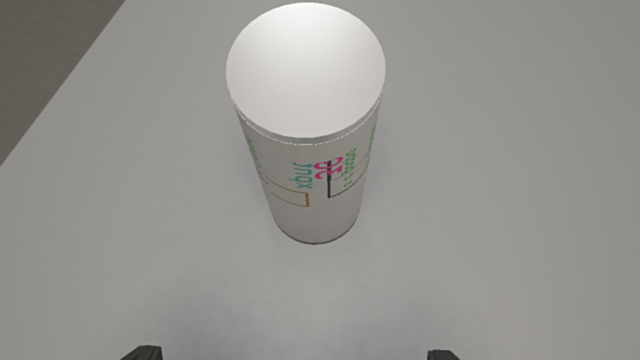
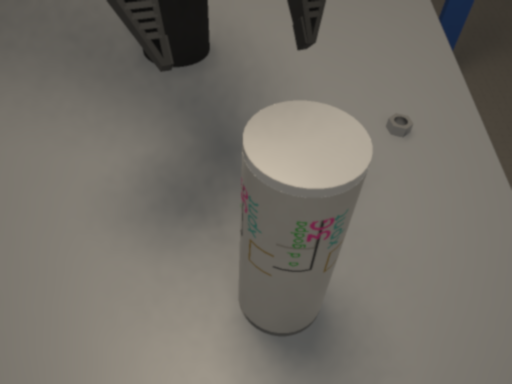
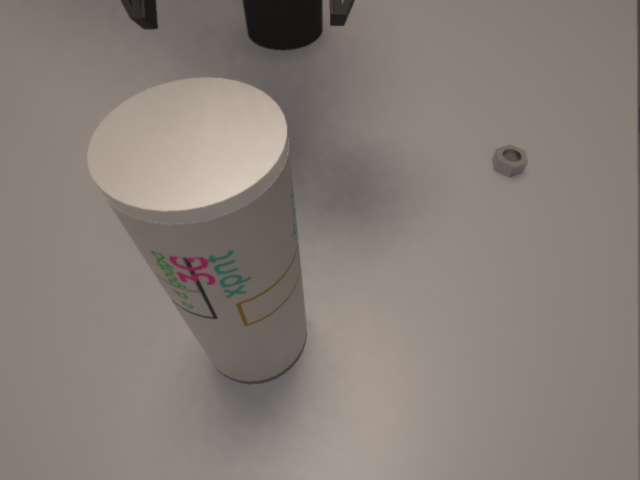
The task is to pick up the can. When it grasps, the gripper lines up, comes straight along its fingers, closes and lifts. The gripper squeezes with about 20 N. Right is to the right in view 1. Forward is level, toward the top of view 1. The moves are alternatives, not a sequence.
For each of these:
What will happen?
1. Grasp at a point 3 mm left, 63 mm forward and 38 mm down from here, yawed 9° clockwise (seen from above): A finger catches its edge, and pushes it aside.
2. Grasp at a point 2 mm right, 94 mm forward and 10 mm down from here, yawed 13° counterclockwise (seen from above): It's held firmly, and lifts cleanly.
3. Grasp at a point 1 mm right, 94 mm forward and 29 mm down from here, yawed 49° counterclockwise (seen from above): It's held firmly, and lifts cleanly.
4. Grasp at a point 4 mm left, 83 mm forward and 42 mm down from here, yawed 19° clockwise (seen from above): It's held firmly, and lifts cleanly.
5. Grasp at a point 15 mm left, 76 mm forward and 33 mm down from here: A finger hits the can on the way in.
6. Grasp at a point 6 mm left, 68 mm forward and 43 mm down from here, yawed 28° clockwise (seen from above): It slips out as the fingers close.
